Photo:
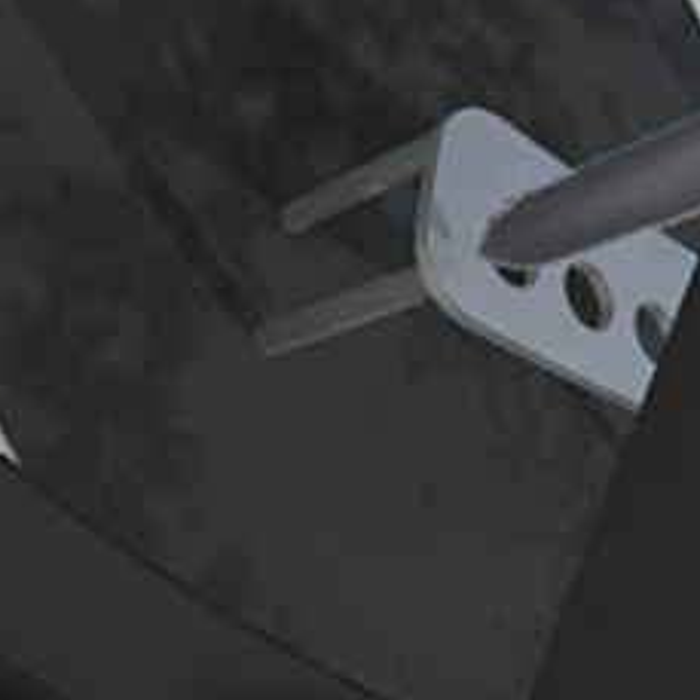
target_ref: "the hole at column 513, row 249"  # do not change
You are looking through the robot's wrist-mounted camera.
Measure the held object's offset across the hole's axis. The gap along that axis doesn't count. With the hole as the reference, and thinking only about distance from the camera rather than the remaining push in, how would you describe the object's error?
Closer to the camera than the target

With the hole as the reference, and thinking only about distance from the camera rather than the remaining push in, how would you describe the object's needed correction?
Further from the camera
